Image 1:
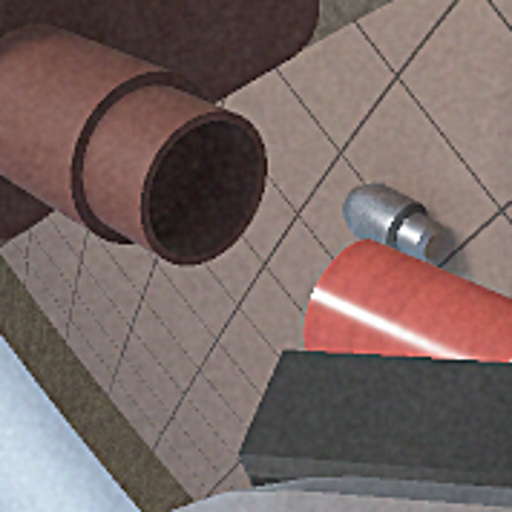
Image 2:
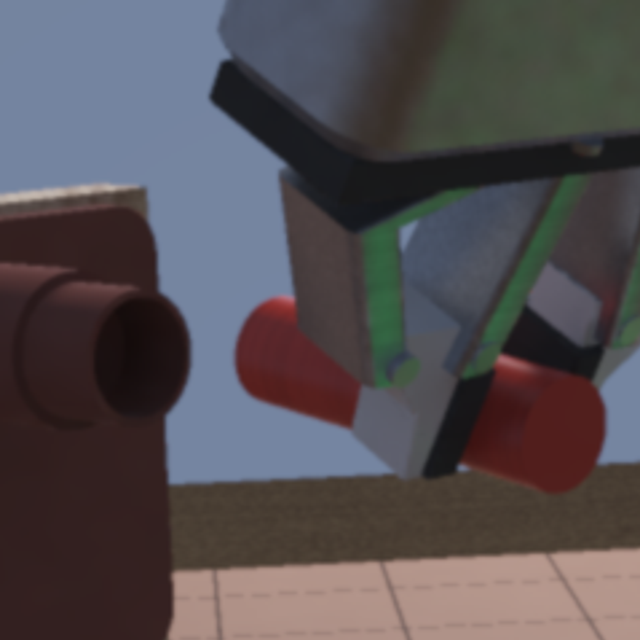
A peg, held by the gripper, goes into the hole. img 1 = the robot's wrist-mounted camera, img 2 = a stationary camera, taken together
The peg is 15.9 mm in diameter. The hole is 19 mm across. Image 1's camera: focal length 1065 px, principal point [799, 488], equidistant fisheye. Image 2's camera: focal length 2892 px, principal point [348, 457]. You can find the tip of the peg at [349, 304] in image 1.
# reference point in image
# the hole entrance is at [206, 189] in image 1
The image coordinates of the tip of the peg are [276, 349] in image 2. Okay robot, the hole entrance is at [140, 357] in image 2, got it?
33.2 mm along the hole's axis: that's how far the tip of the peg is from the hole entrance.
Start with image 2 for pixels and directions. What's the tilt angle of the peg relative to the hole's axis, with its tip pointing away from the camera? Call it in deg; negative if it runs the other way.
3
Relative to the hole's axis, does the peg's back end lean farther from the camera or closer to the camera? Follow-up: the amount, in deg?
Closer, 3°
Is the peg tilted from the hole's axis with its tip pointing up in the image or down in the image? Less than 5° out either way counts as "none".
Up
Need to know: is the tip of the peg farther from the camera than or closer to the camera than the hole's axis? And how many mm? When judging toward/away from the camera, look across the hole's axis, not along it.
Closer, 2.8 mm
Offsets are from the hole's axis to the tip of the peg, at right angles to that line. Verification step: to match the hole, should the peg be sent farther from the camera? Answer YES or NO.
YES
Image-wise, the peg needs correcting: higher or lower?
Lower
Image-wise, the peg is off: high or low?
High
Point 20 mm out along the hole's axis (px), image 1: [297, 236]
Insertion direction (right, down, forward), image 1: [-0.87, -0.44, 0.23]
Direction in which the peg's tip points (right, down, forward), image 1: [-0.91, -0.41, 0.11]
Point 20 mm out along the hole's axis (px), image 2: [227, 367]
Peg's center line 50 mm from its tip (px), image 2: [513, 419]
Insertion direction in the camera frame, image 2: [-0.71, -0.10, 0.70]
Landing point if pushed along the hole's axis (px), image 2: [128, 334]
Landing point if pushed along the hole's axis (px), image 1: [187, 217]
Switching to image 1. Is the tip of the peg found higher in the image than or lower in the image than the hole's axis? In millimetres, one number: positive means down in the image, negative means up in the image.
4.4
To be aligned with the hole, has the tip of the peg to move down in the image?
No
